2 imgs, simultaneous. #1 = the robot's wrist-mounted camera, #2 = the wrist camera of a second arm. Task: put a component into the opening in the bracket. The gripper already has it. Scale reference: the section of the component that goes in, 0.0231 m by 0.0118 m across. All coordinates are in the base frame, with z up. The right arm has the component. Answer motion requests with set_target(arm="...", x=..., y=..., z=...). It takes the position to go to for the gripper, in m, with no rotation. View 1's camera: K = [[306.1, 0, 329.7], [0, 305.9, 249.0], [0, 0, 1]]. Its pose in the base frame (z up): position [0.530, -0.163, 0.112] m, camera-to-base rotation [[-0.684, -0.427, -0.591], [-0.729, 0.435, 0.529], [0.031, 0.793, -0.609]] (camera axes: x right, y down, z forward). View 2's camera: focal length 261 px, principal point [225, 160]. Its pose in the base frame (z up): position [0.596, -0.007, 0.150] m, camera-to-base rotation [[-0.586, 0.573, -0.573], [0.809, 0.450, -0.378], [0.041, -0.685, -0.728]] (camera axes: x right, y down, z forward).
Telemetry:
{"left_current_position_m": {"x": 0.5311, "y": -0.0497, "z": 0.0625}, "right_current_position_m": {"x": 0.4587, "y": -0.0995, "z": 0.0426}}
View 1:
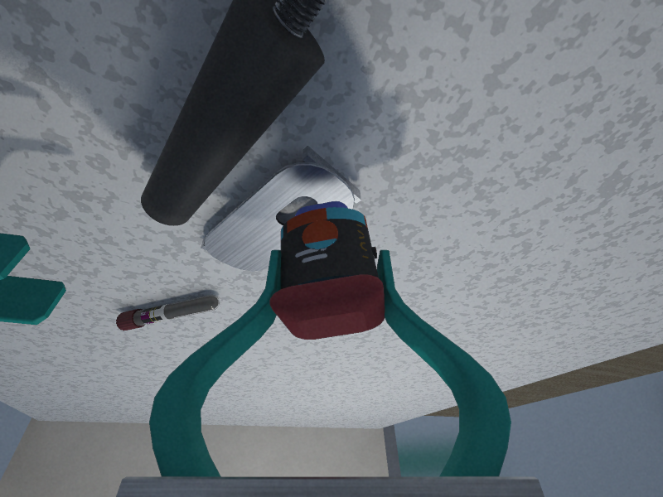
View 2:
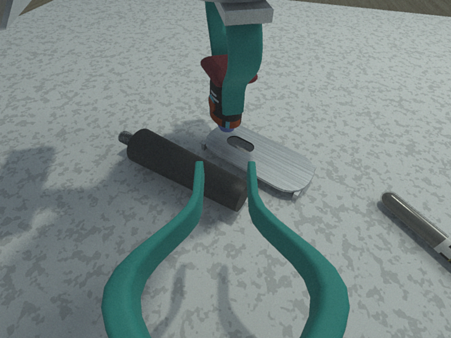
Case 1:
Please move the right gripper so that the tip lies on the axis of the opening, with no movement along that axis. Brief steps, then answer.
Now at {"x": 0.4587, "y": -0.0995, "z": 0.0426}
Move by {"x": 0.0000, "y": 0.0163, "z": 0.0000}
x: 0.4587 + 0.0000 = 0.4587
y: -0.0995 + 0.0163 = -0.0832
z: 0.0426 + 0.0000 = 0.0426
Answer: set_target(arm="right", x=0.4587, y=-0.0832, z=0.0426)
